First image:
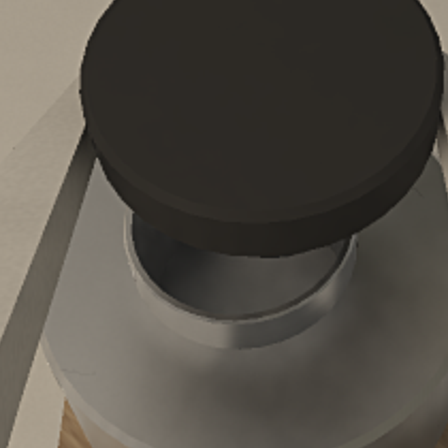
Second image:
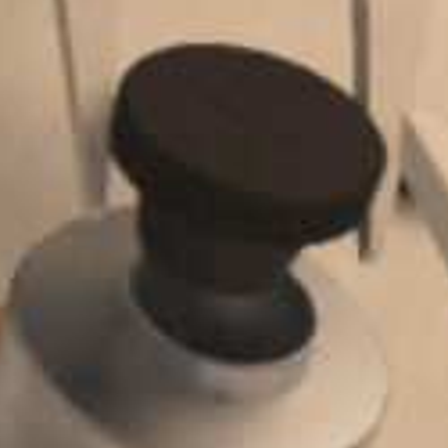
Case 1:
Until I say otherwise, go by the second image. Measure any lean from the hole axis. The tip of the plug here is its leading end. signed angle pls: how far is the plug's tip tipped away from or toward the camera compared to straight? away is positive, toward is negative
-1.8°
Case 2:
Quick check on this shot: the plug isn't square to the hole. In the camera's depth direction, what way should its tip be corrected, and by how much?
Away from the camera, 1.8°
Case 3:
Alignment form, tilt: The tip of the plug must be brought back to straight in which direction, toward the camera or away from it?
The tip must be brought back 1.8° away from the camera.
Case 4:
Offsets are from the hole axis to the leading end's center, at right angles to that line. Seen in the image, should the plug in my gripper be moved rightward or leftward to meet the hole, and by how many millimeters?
Rightward, 5.3 mm
